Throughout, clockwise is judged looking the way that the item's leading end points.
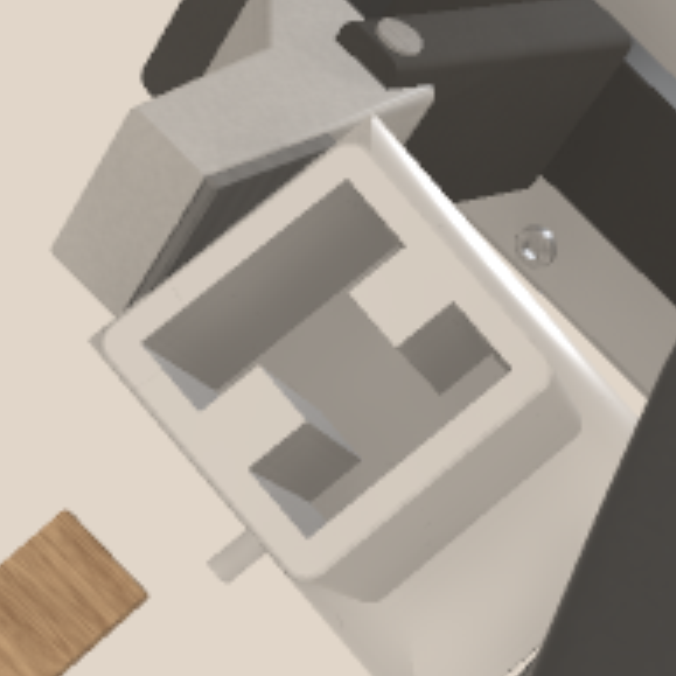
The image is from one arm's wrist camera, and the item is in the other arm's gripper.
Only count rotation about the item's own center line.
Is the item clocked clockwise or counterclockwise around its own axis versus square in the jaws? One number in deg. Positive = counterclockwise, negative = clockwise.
4

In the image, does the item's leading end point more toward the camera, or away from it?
Toward
